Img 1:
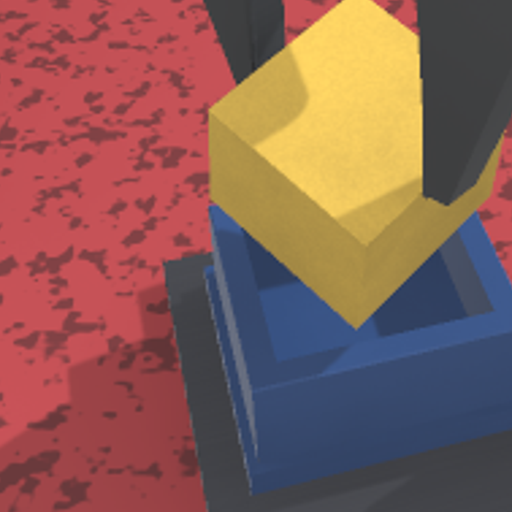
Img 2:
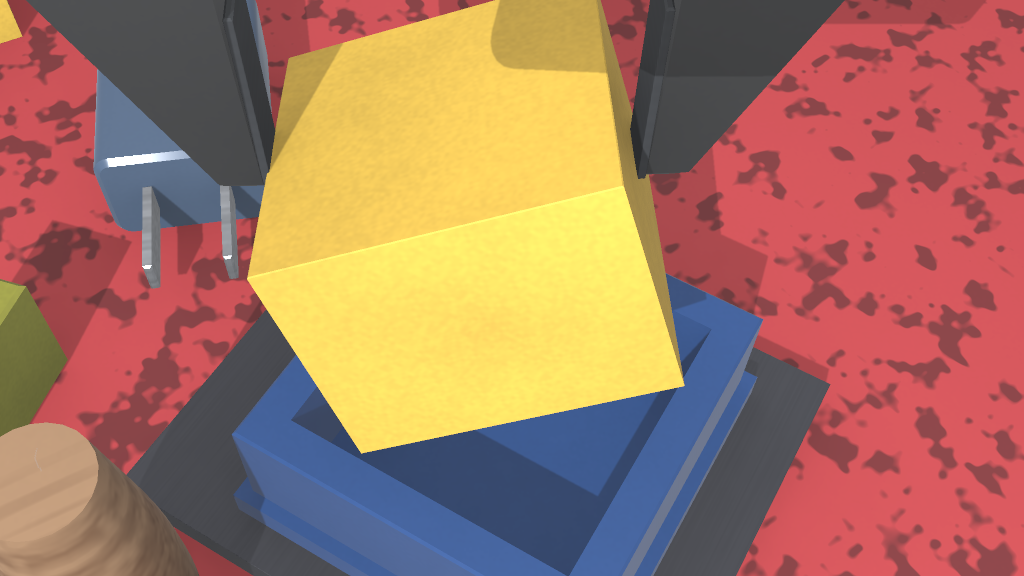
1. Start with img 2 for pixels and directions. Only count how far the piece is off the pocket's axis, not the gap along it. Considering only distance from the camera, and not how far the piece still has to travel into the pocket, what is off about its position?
It is too far from the camera

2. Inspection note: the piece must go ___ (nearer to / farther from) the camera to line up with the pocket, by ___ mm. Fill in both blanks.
Nearer to, 1.0 mm

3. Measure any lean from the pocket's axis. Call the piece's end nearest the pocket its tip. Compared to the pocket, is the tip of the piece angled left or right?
Right.

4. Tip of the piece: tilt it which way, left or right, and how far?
18° to the left

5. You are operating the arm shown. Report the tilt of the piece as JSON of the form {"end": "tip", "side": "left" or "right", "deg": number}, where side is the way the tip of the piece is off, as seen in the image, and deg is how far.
{"end": "tip", "side": "right", "deg": 18}

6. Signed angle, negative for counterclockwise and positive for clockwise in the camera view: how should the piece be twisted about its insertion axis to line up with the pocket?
33°

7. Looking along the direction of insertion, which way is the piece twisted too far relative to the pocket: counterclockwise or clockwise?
counterclockwise

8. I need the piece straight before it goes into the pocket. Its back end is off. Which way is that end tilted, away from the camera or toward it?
Away from the camera.

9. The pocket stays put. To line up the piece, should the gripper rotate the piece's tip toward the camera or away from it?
Rotate the tip 10° away from the camera.

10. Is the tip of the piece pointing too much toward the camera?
Yes
